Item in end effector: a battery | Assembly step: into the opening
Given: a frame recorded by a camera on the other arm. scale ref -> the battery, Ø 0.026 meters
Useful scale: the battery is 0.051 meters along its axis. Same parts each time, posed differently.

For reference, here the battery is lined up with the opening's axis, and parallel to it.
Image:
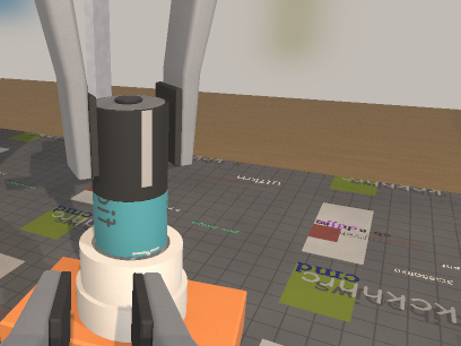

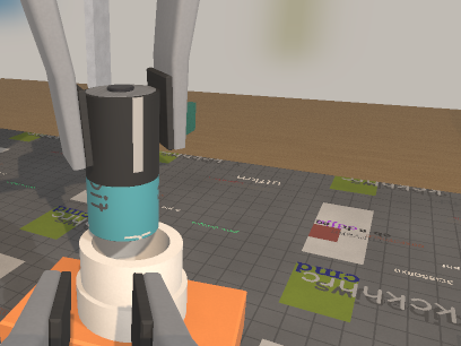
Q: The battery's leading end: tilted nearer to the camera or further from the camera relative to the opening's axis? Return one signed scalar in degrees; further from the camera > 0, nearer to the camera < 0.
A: 0
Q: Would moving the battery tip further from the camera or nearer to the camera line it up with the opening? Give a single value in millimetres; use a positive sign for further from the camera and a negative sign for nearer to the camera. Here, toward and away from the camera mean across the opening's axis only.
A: -6.0

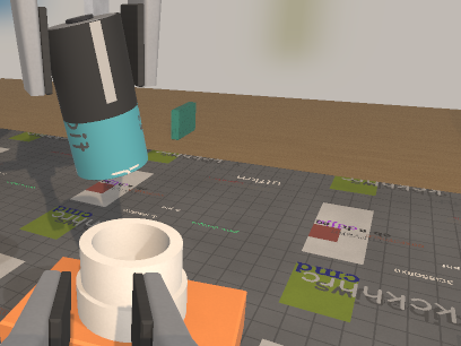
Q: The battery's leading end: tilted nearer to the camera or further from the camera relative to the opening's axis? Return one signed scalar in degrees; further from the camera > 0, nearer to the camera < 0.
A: 2
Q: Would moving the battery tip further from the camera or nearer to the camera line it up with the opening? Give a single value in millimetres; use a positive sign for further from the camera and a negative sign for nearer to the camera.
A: -8.3

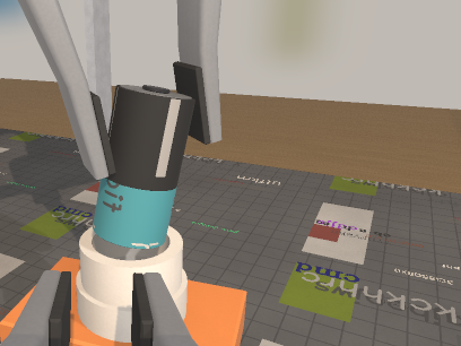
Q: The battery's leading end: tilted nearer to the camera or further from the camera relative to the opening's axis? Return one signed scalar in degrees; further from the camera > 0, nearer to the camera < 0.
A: -5
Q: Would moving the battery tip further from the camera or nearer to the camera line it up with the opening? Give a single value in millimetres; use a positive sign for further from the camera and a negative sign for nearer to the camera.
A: 2.4
